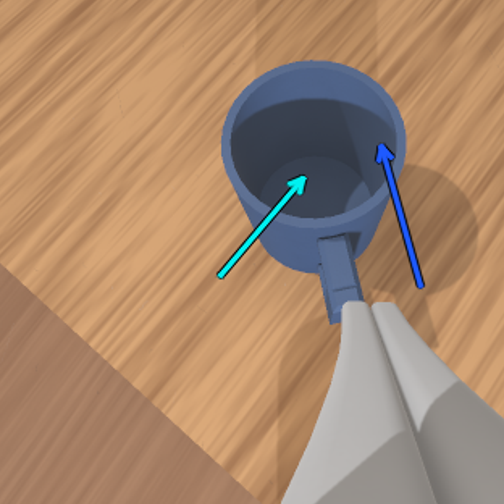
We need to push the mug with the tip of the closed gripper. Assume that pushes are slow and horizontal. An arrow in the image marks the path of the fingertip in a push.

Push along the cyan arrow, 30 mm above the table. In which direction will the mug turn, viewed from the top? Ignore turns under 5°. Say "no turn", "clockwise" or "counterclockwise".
clockwise
